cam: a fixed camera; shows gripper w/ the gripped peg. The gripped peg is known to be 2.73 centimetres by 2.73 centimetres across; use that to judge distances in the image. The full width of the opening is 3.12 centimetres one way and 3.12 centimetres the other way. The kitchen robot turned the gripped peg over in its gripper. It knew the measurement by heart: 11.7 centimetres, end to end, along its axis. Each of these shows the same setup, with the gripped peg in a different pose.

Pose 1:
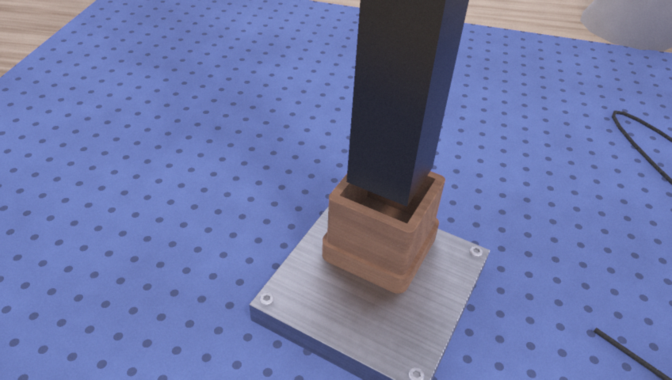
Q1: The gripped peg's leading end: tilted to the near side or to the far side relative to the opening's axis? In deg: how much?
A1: 0.0°
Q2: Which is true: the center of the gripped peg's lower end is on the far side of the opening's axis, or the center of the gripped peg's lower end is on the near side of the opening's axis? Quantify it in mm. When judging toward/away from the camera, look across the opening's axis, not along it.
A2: 0 mm
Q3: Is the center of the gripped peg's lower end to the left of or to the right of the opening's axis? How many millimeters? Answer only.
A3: 0 mm
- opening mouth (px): (388, 186)

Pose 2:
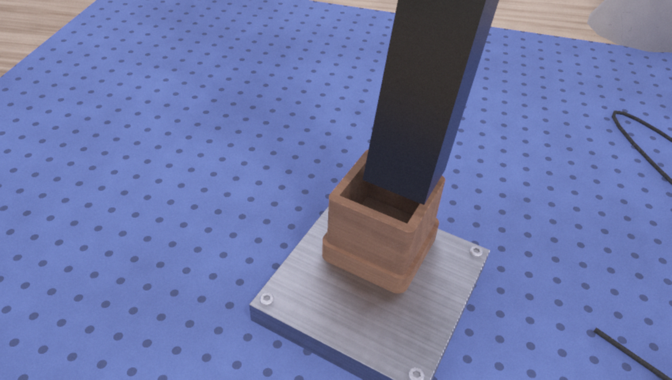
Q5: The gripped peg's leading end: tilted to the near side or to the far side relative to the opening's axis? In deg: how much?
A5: near side, 4.1°
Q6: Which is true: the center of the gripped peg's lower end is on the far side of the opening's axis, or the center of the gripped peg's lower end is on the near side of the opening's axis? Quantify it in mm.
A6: far side, 2 mm
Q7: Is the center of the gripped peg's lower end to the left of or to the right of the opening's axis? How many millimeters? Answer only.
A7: right, 6 mm
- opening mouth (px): (388, 186)

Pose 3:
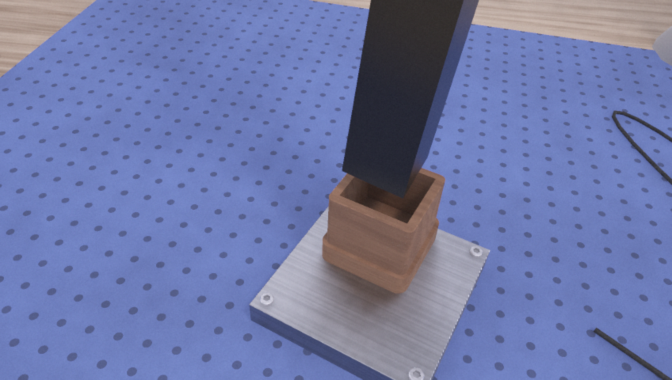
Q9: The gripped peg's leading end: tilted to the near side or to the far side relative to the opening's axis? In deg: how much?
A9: far side, 3.6°
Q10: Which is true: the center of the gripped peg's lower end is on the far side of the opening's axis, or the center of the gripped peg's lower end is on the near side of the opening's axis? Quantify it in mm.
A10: far side, 1 mm
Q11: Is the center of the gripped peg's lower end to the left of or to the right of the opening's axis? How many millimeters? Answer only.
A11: left, 3 mm
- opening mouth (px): (388, 186)

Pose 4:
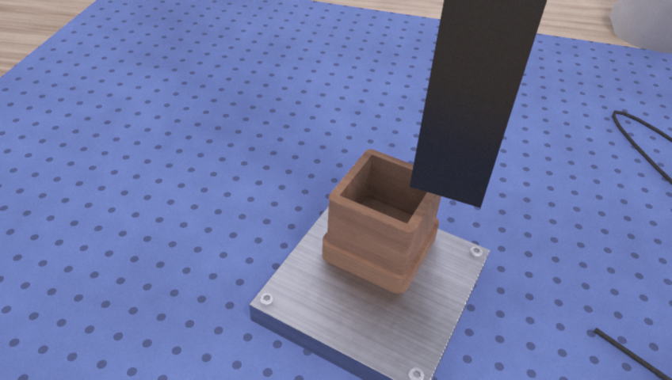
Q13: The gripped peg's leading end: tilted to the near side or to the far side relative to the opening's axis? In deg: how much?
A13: 0.0°
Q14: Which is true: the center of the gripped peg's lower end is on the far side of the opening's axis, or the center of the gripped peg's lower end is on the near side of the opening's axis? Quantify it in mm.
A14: near side, 7 mm
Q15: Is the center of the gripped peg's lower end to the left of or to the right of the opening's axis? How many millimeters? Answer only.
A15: right, 25 mm
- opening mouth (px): (388, 186)

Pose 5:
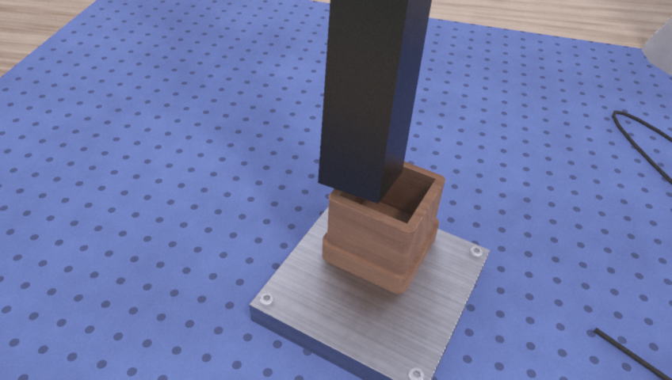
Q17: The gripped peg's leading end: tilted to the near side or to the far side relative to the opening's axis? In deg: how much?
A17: near side, 8.8°
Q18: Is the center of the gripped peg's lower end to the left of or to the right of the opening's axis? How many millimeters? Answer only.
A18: left, 12 mm
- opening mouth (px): (388, 186)

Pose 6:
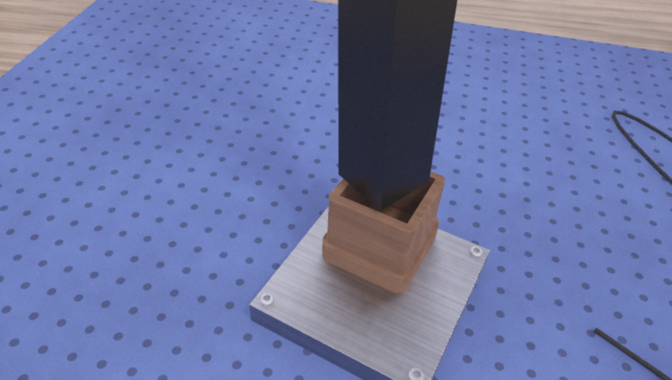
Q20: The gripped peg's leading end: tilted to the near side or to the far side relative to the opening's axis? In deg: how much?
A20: far side, 1.1°
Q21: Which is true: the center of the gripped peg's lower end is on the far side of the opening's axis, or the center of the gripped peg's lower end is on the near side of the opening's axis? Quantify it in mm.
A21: far side, 1 mm
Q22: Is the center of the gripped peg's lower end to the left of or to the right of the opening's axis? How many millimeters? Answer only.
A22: left, 3 mm
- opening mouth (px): (388, 186)

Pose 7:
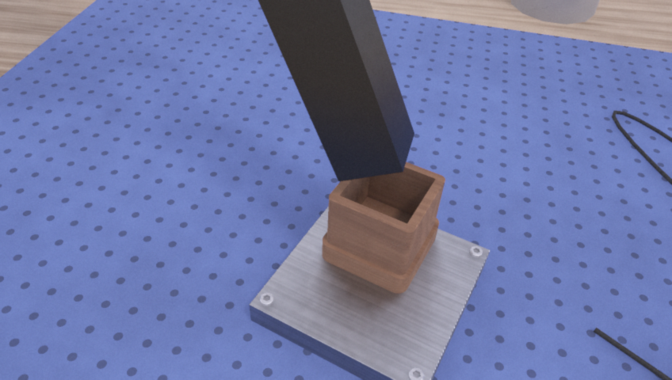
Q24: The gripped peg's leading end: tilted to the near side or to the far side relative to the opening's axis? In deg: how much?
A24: near side, 7.3°
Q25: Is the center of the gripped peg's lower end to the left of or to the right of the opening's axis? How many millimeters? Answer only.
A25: left, 6 mm
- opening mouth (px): (388, 186)

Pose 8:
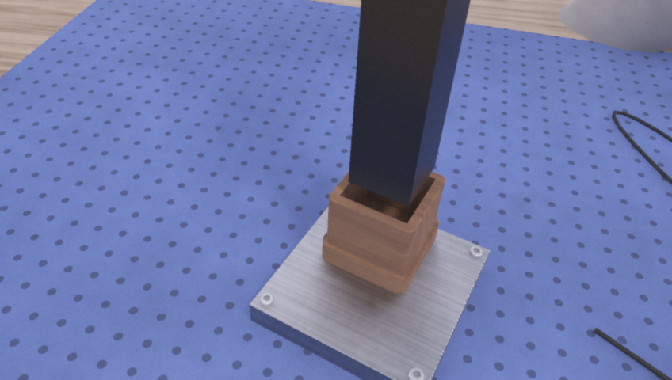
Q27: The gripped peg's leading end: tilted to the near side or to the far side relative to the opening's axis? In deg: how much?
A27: far side, 0.2°
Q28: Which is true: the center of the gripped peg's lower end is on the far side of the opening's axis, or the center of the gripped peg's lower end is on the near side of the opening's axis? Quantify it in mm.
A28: 0 mm
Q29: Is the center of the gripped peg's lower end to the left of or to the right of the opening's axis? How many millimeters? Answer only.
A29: right, 1 mm
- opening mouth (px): (388, 186)
